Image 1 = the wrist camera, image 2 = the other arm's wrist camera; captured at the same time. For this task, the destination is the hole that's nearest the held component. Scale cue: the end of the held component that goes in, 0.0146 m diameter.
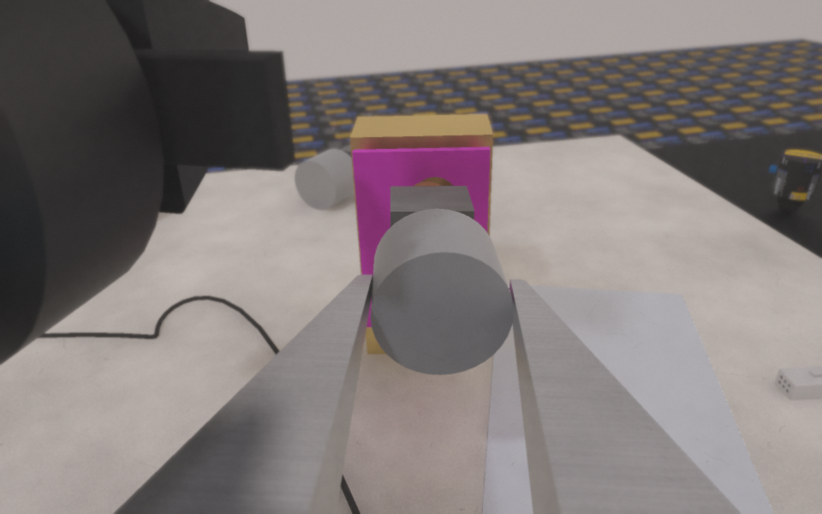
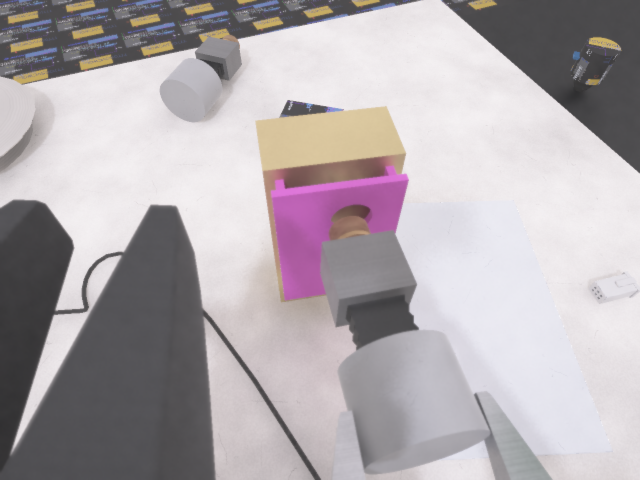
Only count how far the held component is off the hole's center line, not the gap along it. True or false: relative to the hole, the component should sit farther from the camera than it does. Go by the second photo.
True

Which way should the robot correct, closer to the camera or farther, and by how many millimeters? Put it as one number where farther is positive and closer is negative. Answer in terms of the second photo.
+2.1 mm

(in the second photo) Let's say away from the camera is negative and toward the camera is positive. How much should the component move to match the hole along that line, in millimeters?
-2.1 mm

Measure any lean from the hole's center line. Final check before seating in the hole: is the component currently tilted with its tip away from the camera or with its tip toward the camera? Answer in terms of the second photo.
It is tilted with its tip 2° away from the camera.

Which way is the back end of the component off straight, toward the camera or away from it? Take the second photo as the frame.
Toward the camera, by 2°.

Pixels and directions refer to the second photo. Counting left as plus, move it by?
-2.5 mm

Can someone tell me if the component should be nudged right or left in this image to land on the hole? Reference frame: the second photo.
It should be nudged right.

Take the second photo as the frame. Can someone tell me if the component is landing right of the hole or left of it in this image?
It's landing left of it.

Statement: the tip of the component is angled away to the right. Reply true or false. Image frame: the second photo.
false

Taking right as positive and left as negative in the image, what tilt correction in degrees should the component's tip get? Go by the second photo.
4°

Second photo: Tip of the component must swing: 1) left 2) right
2
